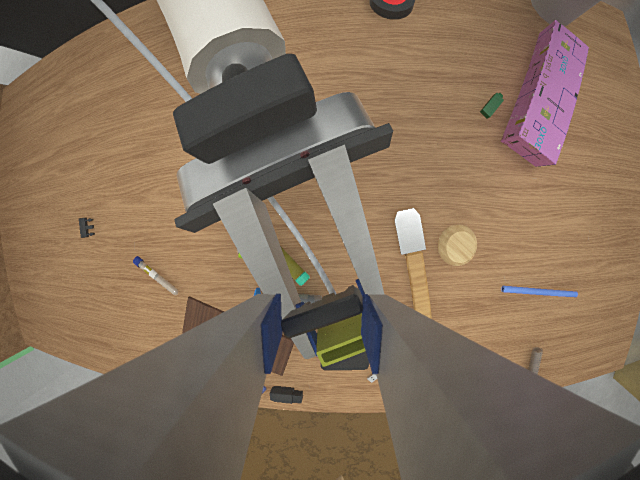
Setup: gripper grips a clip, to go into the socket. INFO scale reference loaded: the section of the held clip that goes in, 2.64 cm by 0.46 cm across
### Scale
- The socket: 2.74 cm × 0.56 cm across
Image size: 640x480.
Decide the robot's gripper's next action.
Tilt the clip's tail end 7° right and 6° to the far side, pivoting on its leading end. Move the clip 5 mm right and 27 mm to the far side. Then slide it straight in.
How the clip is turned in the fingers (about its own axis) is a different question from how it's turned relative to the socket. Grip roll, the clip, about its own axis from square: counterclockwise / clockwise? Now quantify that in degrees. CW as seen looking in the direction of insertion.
counterclockwise, 22°
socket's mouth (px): (348, 349)
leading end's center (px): (330, 298)
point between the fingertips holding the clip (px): (321, 314)
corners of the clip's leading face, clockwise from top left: (305, 302), (353, 284), (357, 294), (308, 311)
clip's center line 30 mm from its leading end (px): (320, 316)
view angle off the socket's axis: 28°
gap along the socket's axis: 2 mm
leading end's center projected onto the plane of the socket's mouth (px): (330, 297)
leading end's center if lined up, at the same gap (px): (349, 350)
